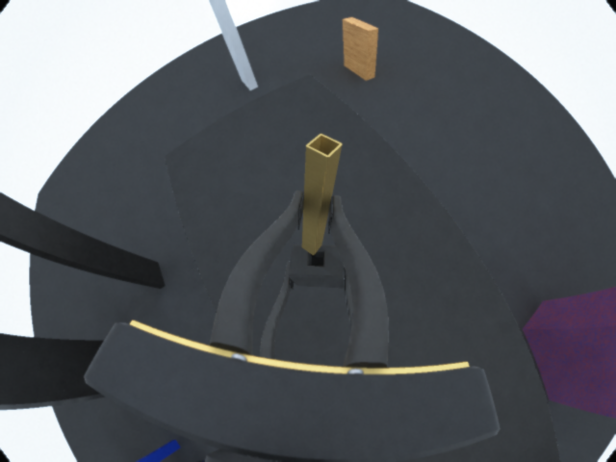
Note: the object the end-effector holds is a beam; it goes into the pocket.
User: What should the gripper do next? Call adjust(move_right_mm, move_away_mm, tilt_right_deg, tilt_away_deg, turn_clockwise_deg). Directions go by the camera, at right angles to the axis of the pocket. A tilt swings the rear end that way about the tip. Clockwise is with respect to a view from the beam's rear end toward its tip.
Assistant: adjust(0.2, -11.4, -11, 0, -31)
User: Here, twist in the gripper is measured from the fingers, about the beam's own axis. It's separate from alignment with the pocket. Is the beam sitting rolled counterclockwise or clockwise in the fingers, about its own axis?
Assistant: clockwise
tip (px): (311, 245)
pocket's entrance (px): (316, 258)
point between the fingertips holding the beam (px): (317, 201)
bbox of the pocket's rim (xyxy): [308, 250, 324, 265]
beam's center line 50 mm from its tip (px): (315, 219)
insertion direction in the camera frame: [0.14, 0.42, 0.89]
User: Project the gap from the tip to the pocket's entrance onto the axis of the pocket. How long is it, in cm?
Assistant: Can't tell exactly at this size: roughly 0.00 to 1.50 cm. A closer look would help.
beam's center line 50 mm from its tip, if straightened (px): (304, 223)
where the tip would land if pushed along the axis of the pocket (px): (312, 248)
